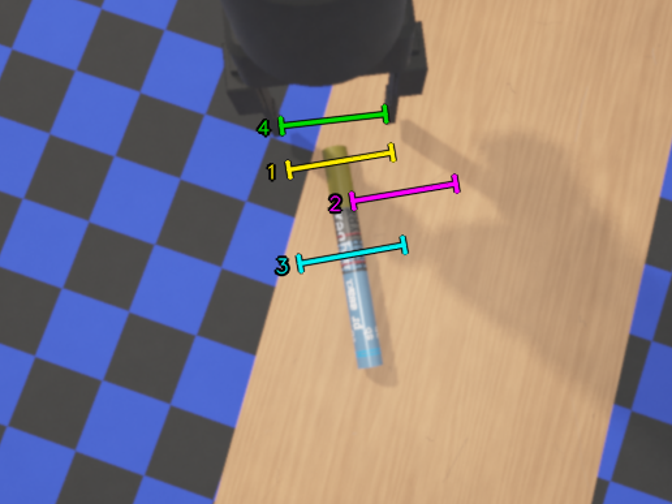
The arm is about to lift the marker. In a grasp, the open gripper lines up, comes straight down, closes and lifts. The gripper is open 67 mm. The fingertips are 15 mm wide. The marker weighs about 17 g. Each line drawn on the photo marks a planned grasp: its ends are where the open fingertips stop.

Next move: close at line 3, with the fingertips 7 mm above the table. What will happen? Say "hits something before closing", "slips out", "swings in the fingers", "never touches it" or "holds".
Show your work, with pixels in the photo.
Open fingertips: [299, 263] and [403, 245]
Way in: clear.
The fingers overlap it by 10 mm from their tips.
Width at the pads: 15 mm
Once gripped, the pads press on it head-on.
Weight: about 17 g
Center of mass: [352, 255], 1 mm horizontally from the middle of where it's gripped
The pads can hold that.
Answer: holds
